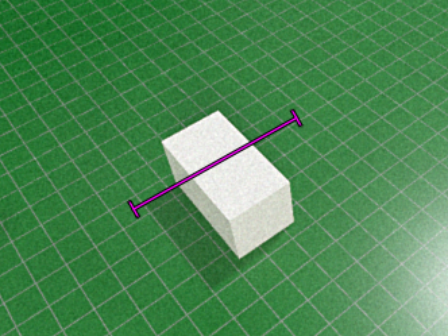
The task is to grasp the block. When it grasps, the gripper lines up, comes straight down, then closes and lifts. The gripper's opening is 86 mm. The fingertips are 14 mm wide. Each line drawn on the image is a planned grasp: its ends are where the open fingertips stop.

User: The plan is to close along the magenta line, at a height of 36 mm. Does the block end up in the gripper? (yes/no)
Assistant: no
